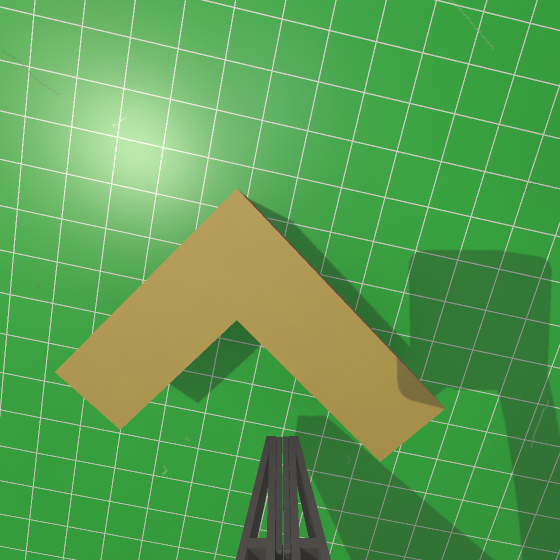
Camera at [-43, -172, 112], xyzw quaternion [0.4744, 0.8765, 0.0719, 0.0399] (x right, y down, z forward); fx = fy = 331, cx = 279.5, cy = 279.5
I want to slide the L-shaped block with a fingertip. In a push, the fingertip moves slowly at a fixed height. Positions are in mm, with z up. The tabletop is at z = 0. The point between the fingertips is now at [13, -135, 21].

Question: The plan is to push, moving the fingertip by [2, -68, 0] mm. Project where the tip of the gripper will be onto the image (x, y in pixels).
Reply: [80, 335]

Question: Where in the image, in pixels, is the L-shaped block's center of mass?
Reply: [256, 321]

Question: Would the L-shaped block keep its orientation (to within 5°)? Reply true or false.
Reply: false

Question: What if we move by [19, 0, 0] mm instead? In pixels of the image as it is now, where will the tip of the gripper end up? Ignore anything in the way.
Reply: [249, 493]
